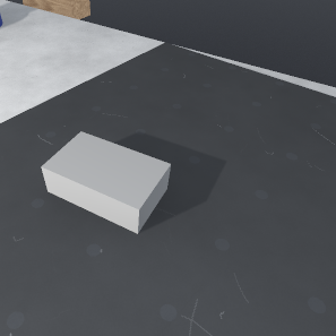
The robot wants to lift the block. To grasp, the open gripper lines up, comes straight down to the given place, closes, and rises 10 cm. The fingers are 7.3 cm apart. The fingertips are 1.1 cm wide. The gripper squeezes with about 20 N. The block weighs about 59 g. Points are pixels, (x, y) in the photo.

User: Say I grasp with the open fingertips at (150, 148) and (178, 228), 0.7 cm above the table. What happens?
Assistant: A finger catches its edge, and pushes it aside.
